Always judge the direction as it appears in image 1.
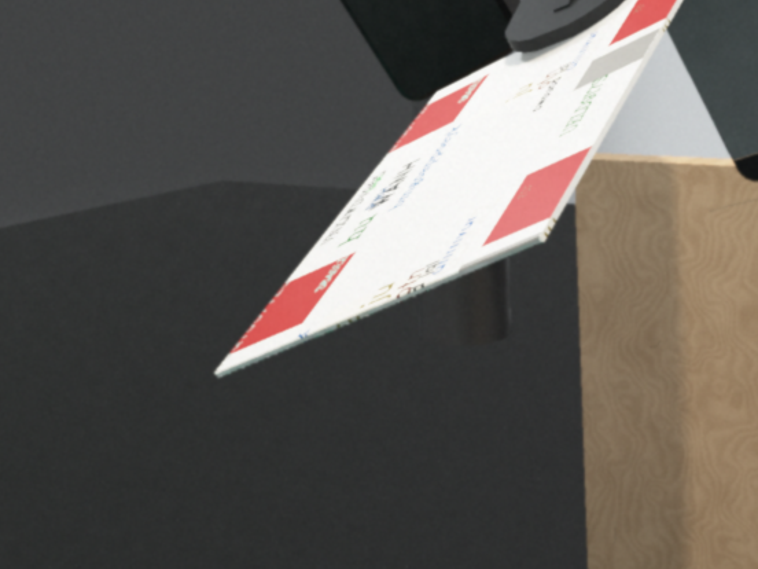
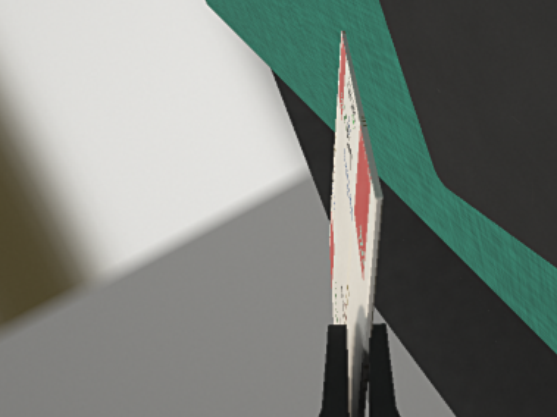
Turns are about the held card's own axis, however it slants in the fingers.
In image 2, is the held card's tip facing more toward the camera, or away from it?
away

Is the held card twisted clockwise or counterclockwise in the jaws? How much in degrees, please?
counterclockwise, 4.7°

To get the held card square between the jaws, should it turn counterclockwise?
no
